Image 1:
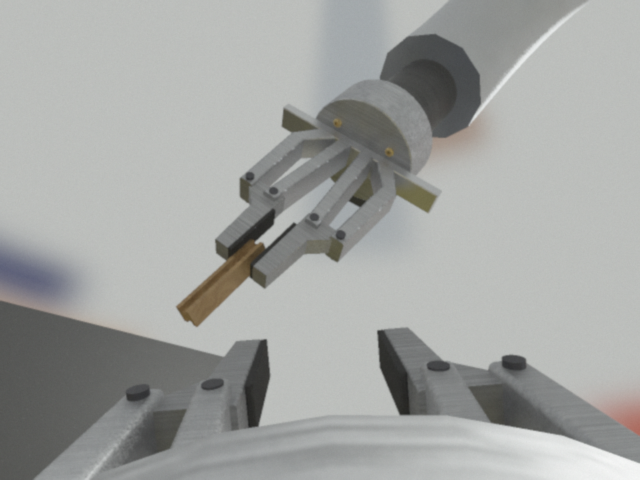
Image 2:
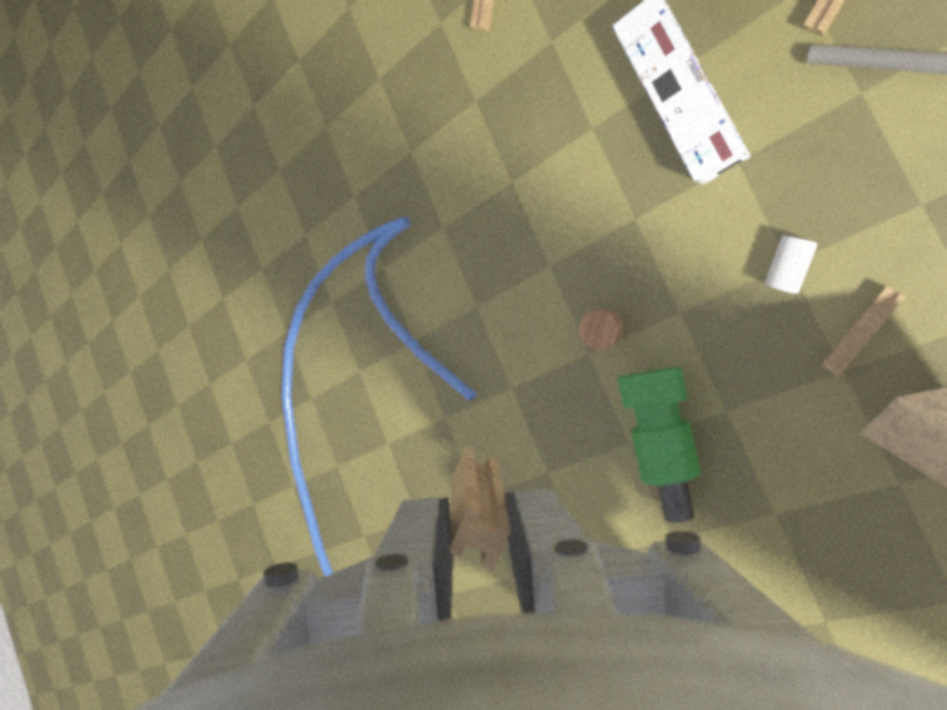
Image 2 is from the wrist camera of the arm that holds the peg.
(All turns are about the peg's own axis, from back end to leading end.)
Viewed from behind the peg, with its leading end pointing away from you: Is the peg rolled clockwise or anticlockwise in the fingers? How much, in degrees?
clockwise, 27°

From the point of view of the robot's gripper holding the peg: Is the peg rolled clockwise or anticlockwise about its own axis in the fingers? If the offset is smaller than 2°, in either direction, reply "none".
clockwise

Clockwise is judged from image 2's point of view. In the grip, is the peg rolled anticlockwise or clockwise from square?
clockwise

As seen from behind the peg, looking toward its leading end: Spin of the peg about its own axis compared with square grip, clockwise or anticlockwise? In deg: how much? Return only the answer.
clockwise, 27°
